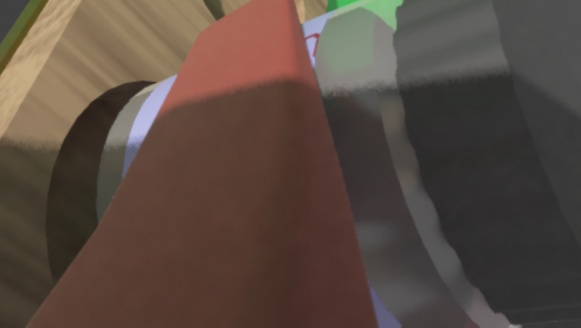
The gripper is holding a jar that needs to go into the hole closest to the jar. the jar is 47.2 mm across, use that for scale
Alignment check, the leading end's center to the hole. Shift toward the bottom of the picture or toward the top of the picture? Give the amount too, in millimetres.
Down, 1.2 mm
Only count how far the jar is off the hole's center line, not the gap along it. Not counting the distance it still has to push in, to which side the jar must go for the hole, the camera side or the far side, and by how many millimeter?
To the camera side, 1.0 mm.
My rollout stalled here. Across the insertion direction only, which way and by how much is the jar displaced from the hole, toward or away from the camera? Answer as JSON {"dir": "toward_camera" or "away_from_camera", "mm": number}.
{"dir": "away_from_camera", "mm": 1.0}
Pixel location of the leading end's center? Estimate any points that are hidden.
(194, 210)
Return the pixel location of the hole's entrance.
(171, 223)
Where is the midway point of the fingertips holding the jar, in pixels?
(328, 102)
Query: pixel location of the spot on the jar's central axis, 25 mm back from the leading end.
(310, 181)
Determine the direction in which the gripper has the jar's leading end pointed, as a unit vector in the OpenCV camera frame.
[-0.78, 0.35, 0.51]
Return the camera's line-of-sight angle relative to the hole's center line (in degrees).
47°
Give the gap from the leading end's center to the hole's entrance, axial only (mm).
4.9 mm
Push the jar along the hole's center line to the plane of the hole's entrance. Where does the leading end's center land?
(174, 215)
